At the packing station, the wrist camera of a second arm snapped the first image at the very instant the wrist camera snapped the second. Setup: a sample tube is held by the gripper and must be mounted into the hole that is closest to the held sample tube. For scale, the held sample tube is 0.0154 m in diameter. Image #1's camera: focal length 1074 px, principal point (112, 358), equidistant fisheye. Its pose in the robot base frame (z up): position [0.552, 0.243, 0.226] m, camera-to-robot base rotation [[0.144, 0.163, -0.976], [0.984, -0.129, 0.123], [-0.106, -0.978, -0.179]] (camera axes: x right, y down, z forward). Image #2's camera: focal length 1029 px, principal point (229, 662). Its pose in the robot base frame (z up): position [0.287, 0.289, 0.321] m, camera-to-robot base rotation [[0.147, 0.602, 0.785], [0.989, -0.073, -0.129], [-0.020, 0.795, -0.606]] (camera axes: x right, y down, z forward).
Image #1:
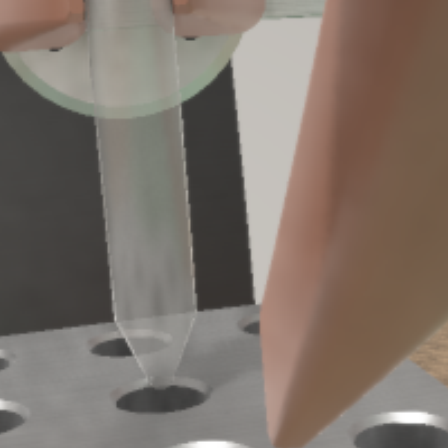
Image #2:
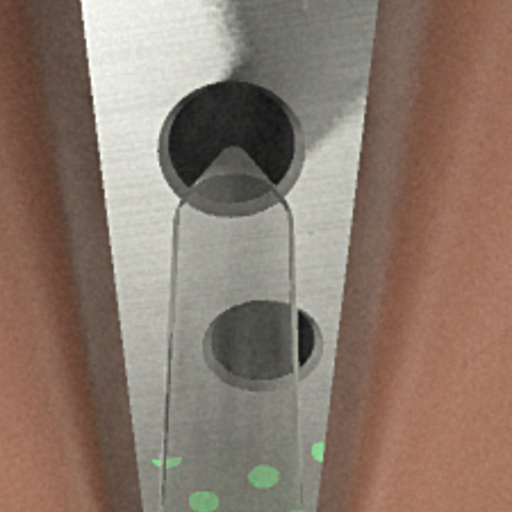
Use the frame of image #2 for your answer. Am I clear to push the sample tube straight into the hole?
Yes. It's lined up and straight, so slide it straight in.
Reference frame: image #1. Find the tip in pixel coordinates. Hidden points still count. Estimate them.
(161, 385)
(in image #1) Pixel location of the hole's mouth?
(160, 394)
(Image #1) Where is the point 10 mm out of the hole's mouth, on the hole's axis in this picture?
(156, 344)
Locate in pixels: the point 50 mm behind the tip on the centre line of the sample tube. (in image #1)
(138, 121)
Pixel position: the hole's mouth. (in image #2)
(231, 153)
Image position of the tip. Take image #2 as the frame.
(233, 159)
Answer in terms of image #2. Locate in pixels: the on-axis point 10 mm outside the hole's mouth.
(231, 201)
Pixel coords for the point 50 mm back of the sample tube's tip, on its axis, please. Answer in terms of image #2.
(231, 446)
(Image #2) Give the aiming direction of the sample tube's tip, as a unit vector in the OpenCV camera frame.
[0.01, -0.87, 0.49]
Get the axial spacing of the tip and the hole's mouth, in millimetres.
1.7 mm
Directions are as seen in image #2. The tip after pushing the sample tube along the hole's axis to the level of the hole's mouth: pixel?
(233, 151)
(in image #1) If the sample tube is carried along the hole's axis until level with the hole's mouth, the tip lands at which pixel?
(161, 393)
